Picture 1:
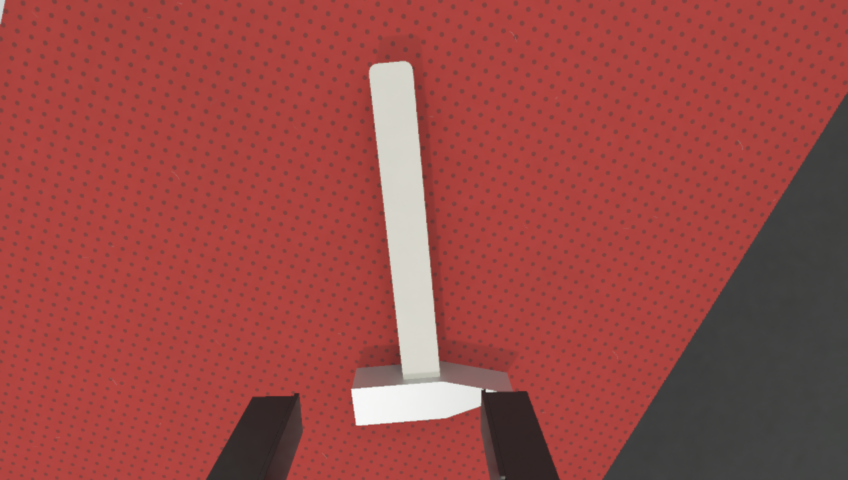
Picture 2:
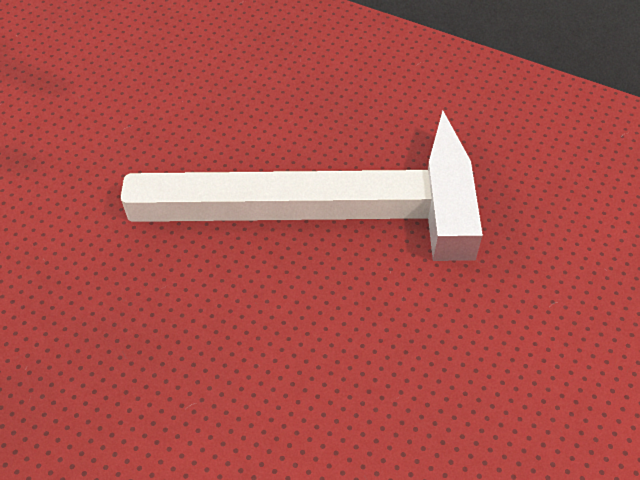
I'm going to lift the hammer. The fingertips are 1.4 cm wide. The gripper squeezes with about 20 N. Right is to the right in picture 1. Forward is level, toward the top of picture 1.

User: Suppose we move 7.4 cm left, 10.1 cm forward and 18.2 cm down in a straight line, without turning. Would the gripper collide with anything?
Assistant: No.
